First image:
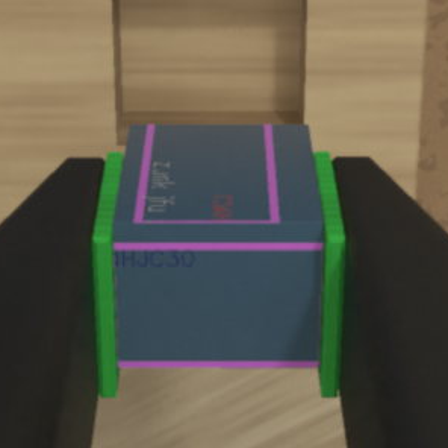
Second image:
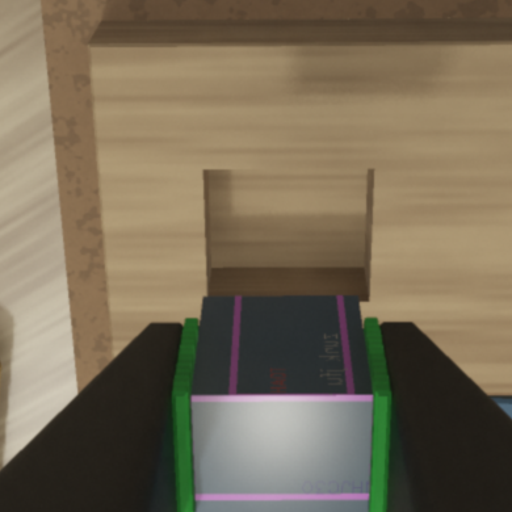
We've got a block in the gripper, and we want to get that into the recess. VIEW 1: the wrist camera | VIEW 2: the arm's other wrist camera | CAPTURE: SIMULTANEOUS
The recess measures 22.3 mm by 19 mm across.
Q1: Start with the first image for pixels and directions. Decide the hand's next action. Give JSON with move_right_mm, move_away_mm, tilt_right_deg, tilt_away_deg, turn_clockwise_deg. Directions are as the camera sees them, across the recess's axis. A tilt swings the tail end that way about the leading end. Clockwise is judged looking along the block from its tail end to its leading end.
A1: {"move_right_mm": -1.2, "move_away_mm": -0.5, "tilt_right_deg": 0, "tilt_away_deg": 0, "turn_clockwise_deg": 0}
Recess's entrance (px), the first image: [209, 69]
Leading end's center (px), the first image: [219, 190]
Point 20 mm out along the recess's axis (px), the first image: [208, 131]
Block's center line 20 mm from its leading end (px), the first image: [218, 287]
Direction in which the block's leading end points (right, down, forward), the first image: [0.02, -0.42, 0.91]
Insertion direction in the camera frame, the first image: [0.01, -0.42, 0.91]
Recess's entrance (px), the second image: [288, 237]
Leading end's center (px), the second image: [280, 350]
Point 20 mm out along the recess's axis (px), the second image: [289, 300]
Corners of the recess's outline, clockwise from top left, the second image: [202, 169], [374, 168], [369, 301], [207, 302]
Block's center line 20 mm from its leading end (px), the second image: [281, 447]
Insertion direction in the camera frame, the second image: [0.01, -0.48, 0.88]
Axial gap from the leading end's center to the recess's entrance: 34 mm
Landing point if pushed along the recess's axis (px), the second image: [279, 233]
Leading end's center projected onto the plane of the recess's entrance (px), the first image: [219, 73]
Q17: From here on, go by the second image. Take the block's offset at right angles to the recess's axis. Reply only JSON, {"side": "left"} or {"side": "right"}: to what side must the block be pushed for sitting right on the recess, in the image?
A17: {"side": "right"}
